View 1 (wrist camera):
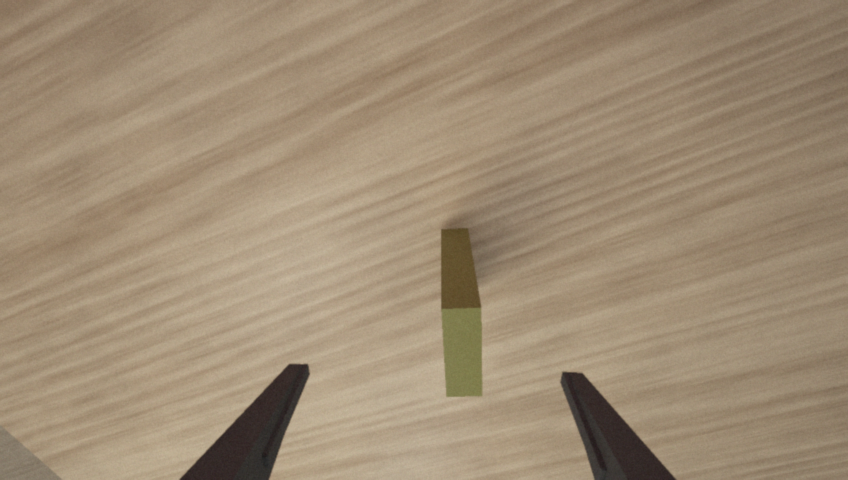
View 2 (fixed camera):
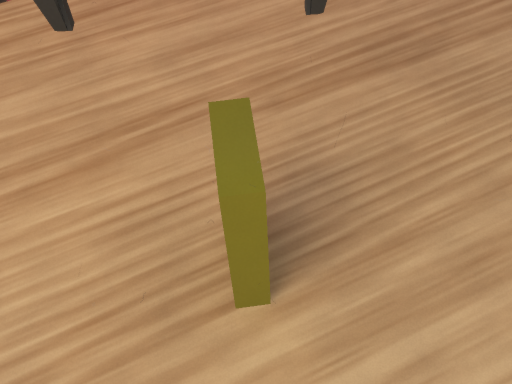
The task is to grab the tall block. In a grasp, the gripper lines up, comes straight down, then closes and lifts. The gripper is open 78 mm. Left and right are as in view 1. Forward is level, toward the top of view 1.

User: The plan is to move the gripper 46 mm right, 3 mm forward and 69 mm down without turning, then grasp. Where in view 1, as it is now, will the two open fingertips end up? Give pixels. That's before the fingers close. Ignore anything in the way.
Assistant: [450, 261] and [619, 264]

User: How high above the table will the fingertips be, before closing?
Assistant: 50 mm

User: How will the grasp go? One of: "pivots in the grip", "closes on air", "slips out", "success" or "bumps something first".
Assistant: bumps something first

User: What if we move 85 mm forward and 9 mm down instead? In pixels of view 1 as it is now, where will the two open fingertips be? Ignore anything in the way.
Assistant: [279, 74] and [600, 76]

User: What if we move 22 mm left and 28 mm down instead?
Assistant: [275, 315] and [481, 320]

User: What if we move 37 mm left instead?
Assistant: [193, 365] and [439, 373]

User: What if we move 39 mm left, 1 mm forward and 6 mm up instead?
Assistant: [175, 376] and [434, 385]

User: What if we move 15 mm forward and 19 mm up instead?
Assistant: [279, 374] and [590, 384]

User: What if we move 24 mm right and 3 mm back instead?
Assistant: [385, 378] and [637, 386]

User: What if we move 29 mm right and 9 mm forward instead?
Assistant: [399, 346] and [662, 354]
